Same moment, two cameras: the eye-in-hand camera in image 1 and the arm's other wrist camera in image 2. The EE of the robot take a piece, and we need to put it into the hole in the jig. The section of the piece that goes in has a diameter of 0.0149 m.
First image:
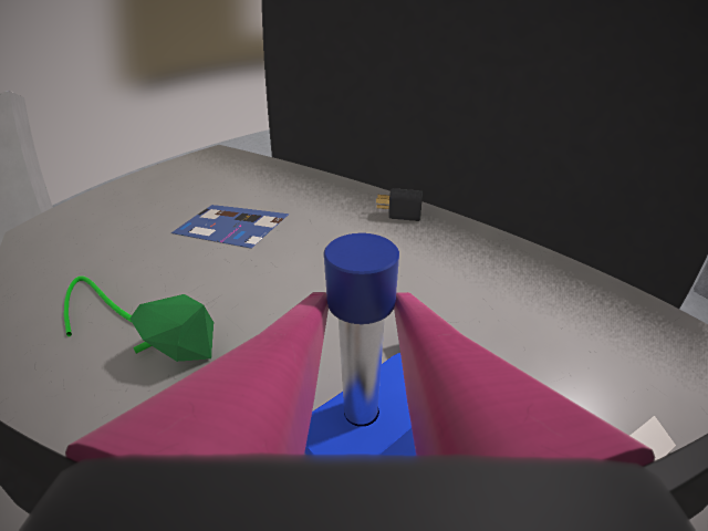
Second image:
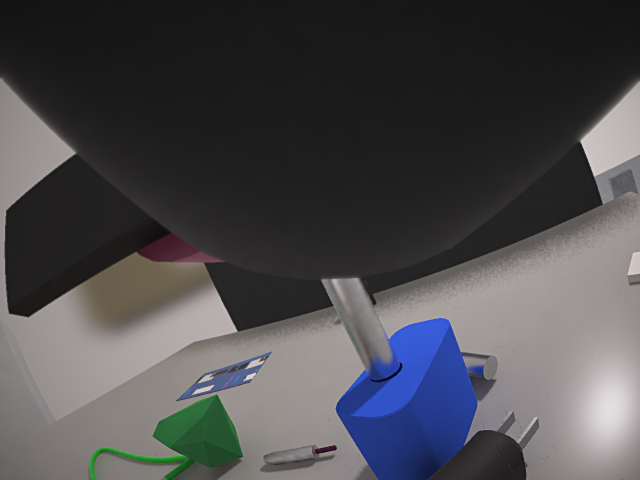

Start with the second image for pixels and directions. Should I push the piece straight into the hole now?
Yes. It's lined up and straight, so push it straight in.
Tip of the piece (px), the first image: (360, 409)
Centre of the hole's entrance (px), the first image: (361, 411)
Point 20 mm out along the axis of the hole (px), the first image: (361, 386)
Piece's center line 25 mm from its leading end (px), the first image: (361, 377)
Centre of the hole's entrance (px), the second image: (386, 371)
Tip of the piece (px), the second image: (384, 369)
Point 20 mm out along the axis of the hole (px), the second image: (368, 334)
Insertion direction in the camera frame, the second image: [0.43, 0.90, 0.01]
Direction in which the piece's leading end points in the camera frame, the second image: [0.43, 0.90, 0.01]
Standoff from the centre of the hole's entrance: 1.1 mm
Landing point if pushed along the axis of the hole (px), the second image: (385, 371)
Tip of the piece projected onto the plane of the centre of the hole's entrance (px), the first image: (360, 411)
